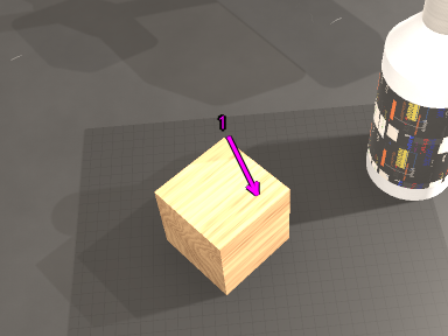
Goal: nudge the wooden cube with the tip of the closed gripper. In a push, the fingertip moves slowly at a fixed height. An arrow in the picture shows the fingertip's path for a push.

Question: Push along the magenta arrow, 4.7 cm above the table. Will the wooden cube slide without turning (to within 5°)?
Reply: No.
